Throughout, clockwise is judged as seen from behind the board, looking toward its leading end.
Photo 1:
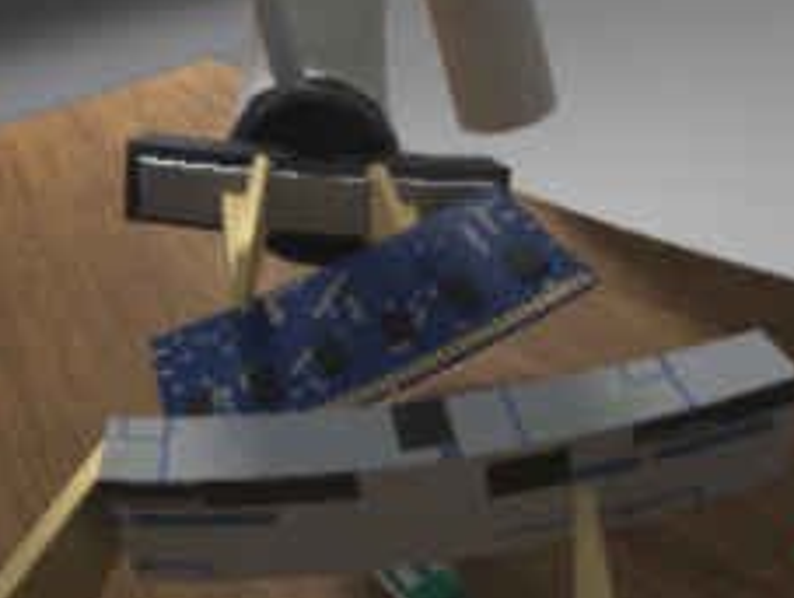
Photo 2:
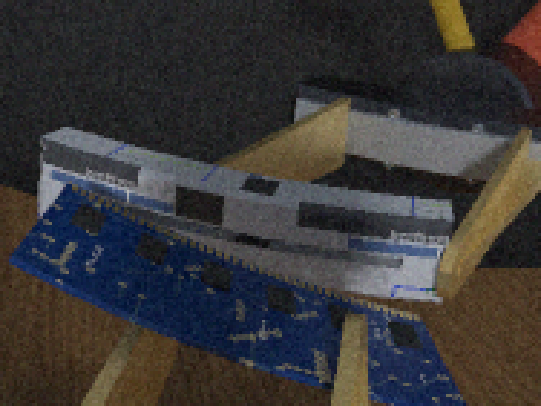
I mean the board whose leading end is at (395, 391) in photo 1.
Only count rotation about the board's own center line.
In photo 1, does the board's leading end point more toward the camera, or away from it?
toward
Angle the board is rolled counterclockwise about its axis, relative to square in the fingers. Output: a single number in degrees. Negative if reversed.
-25
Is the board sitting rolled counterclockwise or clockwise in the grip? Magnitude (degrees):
clockwise, 25°
